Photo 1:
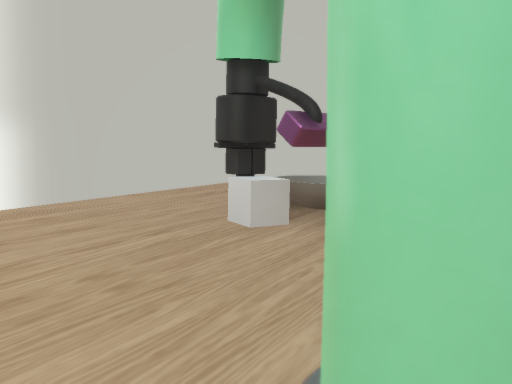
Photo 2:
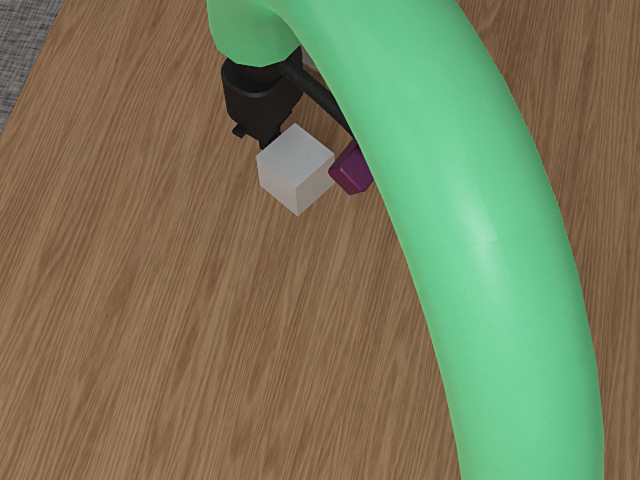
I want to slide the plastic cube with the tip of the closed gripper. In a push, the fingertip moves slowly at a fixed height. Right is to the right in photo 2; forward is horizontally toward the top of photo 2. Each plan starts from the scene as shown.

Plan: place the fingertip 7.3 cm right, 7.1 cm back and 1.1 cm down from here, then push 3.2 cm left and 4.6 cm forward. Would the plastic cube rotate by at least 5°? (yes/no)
yes

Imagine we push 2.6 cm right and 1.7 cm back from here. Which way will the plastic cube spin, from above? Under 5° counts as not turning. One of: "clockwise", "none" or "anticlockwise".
clockwise

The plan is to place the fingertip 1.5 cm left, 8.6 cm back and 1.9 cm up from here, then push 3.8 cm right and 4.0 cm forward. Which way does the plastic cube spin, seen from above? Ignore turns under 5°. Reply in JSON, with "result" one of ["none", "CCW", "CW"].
{"result": "CCW"}

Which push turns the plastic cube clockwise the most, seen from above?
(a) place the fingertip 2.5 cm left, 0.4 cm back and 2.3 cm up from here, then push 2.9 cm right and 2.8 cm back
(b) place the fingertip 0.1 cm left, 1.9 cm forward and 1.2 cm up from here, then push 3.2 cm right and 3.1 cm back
(b)

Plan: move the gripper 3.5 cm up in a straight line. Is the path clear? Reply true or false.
true

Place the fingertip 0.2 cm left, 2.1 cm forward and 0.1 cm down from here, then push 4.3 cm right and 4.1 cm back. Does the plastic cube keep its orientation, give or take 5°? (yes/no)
no

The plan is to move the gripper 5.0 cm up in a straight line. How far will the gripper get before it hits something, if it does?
All the way

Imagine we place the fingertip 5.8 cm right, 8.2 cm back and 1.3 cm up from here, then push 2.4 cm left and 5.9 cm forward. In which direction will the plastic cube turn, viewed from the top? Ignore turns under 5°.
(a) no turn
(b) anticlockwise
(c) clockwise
b

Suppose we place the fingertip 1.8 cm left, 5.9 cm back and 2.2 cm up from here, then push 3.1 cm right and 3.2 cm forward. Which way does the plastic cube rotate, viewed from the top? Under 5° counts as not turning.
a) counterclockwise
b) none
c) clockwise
c

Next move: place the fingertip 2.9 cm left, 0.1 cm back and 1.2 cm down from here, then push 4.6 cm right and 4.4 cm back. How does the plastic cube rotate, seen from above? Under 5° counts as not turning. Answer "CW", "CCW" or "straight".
CCW

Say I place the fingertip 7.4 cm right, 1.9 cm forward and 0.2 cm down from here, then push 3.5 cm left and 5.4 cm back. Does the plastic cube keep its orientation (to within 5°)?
No
